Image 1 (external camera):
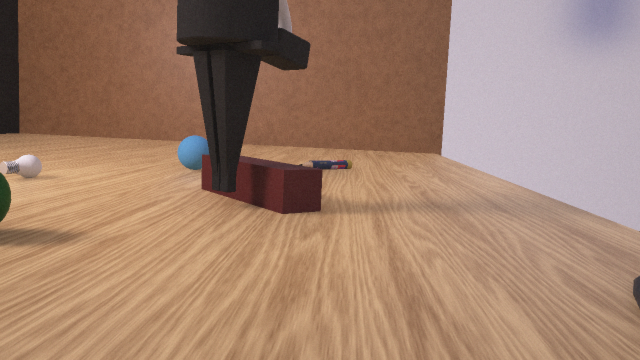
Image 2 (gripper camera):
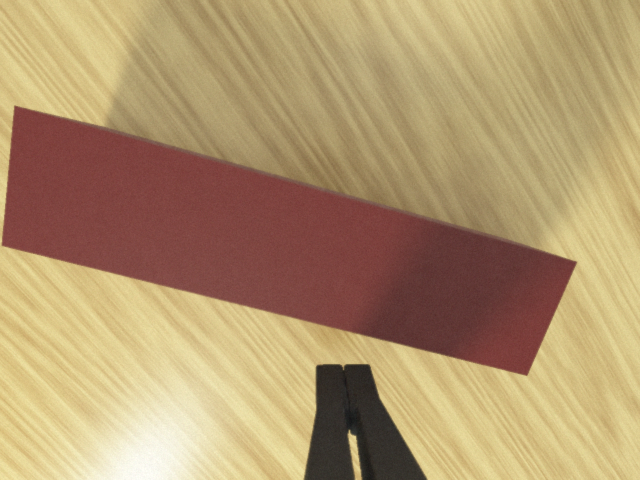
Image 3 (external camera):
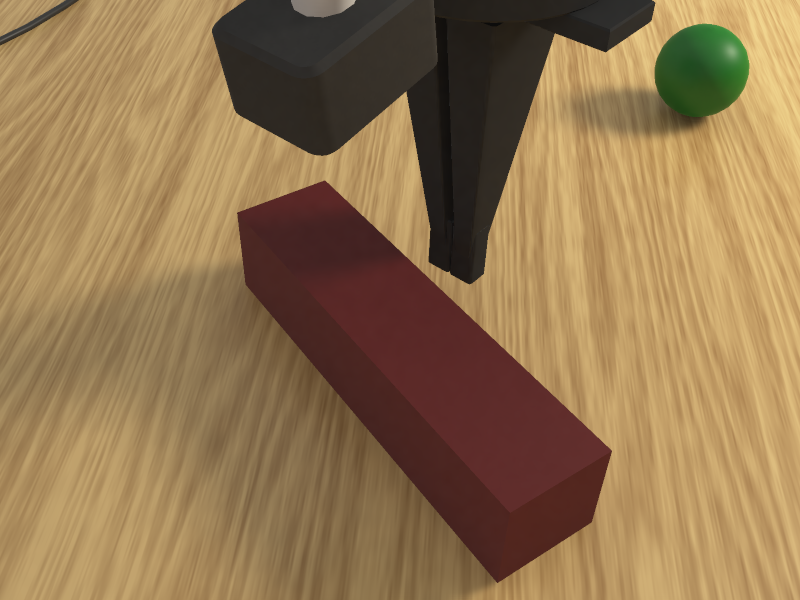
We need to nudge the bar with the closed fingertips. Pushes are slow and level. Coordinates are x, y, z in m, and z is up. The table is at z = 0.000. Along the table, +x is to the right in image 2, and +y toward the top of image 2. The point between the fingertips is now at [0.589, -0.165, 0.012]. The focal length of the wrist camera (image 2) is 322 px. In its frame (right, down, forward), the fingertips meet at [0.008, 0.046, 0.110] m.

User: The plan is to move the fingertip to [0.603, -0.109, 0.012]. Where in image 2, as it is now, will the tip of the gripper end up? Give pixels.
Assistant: [389, 210]

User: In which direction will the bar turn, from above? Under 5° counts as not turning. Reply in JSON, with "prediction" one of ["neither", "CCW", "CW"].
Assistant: {"prediction": "CCW"}
